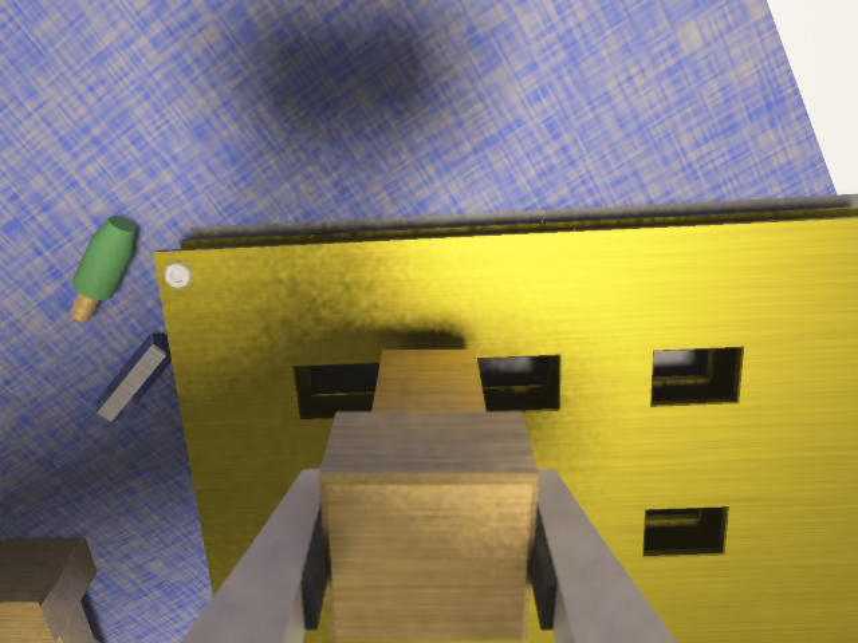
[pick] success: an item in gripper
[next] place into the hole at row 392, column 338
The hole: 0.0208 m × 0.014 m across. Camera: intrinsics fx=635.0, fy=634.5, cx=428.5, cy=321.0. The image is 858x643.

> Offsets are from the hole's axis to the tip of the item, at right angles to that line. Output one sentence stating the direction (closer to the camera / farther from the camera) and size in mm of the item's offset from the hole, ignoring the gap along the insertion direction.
The item is 12.8 mm closer to the camera.
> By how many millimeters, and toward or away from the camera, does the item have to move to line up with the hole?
12.8 mm away from the camera.
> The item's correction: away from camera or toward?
Away from the camera.
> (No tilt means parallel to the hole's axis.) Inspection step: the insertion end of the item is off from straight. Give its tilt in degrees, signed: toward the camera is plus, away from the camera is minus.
4°
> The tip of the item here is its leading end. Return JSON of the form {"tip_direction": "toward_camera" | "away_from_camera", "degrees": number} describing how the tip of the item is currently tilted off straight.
{"tip_direction": "toward_camera", "degrees": 4}
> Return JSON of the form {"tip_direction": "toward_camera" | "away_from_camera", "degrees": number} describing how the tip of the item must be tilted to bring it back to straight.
{"tip_direction": "away_from_camera", "degrees": 4}
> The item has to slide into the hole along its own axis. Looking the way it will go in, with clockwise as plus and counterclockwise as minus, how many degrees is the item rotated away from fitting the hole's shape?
+3°
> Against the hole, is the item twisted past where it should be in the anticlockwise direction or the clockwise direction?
clockwise
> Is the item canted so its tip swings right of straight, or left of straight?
Left
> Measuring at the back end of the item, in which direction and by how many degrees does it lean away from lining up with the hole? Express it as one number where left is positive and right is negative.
-2°
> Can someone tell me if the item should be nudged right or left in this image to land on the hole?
It should be nudged left.
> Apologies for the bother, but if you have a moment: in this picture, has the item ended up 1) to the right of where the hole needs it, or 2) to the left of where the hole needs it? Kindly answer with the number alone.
1
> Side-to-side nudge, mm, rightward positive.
-20.0 mm
